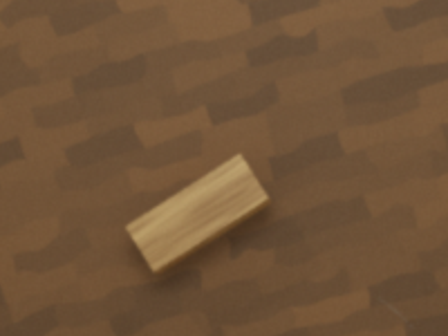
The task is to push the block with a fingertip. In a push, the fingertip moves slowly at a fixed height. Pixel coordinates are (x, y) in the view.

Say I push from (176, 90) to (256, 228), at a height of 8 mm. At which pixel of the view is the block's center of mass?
(199, 214)

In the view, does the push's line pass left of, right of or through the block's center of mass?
Right of it

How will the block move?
It slides, and turns clockwise by about 55° (seen from above).
